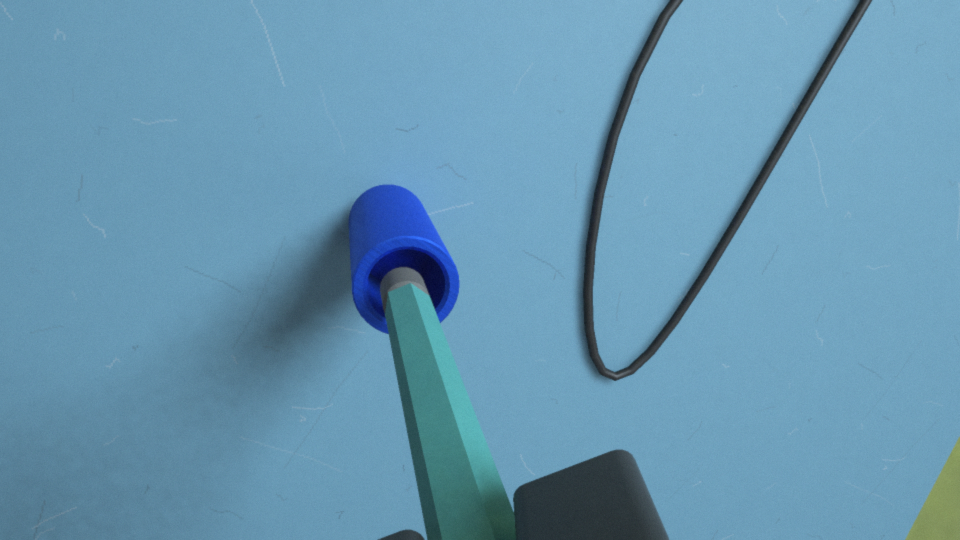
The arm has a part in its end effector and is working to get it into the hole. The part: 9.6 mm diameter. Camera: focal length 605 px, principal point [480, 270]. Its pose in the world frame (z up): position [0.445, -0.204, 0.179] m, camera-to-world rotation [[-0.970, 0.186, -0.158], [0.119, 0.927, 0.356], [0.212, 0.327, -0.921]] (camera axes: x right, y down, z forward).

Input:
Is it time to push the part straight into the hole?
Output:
Yes. It's lined up and straight, so slide it straight in.
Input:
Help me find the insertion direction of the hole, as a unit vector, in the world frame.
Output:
[0.00, 0.00, -1.00]
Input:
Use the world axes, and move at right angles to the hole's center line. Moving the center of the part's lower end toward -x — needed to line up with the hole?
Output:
Yes
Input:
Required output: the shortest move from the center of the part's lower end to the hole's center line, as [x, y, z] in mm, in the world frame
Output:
[-1.0, 0.6, 0.0]
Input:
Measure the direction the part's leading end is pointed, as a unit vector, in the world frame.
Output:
[0.01, 0.00, -1.00]
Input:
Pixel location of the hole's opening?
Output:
[406, 288]
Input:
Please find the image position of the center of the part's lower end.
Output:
[401, 286]
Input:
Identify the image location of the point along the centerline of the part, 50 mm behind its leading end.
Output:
[437, 410]
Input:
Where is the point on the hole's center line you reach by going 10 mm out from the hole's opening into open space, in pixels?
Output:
[411, 305]
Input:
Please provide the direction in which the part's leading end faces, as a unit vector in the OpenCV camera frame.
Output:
[-0.22, -0.32, 0.92]
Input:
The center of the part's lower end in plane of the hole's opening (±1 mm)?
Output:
Yes
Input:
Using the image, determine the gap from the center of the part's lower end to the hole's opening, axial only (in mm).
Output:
0.2 mm
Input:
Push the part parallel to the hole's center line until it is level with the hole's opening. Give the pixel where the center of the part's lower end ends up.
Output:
[401, 286]
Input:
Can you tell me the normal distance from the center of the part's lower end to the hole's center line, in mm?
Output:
1.2 mm
